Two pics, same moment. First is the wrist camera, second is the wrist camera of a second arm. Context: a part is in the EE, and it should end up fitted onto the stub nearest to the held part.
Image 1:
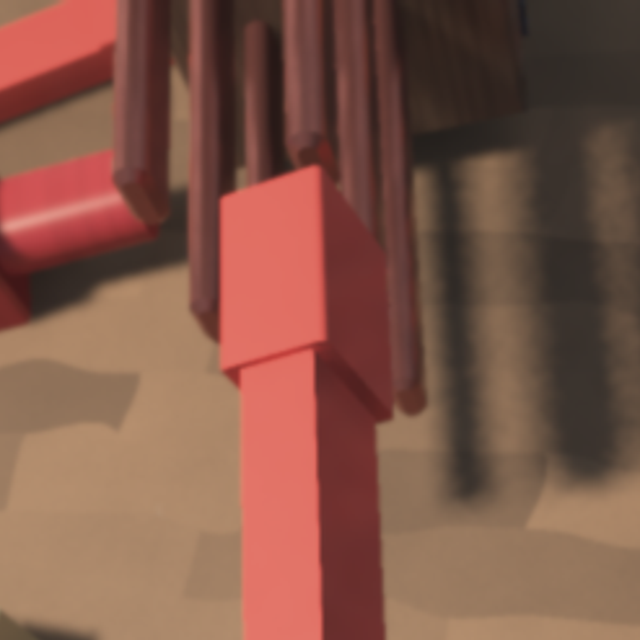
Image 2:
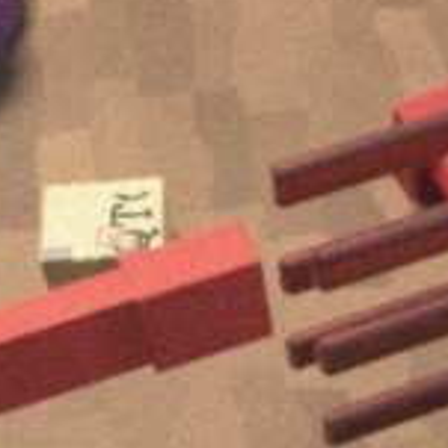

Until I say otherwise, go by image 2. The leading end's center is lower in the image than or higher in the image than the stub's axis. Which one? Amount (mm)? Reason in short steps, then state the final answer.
Leading end at [257, 277], stub at [313, 272]
Gap along the axis ≈ 8.8 mm
Pushed straight on, it lands at [312, 259]
Its miss has a component of 12.8 px up in the image
Scale that way ≈ 6.59 px/mm
Offset = 12.8 / 6.59 = 1.9 mm
Answer: Higher, 1.9 mm
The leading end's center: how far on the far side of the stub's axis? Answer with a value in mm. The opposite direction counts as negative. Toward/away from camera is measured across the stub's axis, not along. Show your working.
Image 2: leading end at [257, 277], stub at [313, 272]
Image 1: leading end at [305, 227], stub at [314, 170]
Let g be the gap along the axis, d the offset away from image 2's camera, and s the offset downward in image 2
s ≈ -1.9 mm
In image 2 it looks 8.3 mm out along the axis: 0.98 g + 0.19 d = 8.3
In image 1 it looks 5.2 mm out along the axis: 0.77 g + 0.58 d + 0.25 s = 5.2
Solving: g = 8.9 mm, d = -2.0 mm
Answer: -2.0
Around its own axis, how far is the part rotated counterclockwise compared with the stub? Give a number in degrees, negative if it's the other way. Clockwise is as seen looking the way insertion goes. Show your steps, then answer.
Across its leading end, its midline runs from [249, 238] to [264, 315]
Matched to the stub, that would run from [253, 245] to [260, 308]
So it's rolled about 11° counterclockwise
Answer: 11
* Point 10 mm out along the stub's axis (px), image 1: [317, 253]
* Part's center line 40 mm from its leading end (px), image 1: [317, 606]
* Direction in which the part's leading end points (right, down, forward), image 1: [-0.03, -0.94, 0.34]
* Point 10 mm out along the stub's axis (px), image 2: [252, 293]
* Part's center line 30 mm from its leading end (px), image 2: [64, 340]
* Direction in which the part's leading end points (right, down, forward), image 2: [0.94, -0.32, 0.15]
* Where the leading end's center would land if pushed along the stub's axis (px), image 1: [303, 152]
